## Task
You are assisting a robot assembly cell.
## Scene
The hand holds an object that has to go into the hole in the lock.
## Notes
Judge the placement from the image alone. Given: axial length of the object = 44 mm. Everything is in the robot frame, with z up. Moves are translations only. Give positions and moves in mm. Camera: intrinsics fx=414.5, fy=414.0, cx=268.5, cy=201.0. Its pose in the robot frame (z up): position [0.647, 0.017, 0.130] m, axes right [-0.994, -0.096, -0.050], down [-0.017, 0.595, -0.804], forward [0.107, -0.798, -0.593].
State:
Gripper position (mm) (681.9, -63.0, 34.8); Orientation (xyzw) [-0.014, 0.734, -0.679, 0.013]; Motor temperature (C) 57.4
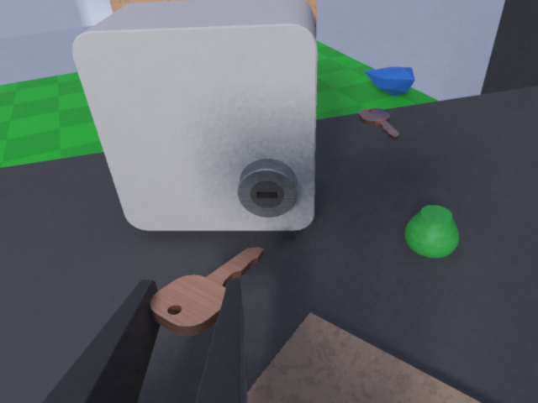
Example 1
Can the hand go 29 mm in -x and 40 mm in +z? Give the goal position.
(652.9, -63.0, 74.8)
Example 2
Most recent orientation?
[-0.014, 0.734, -0.679, 0.013]
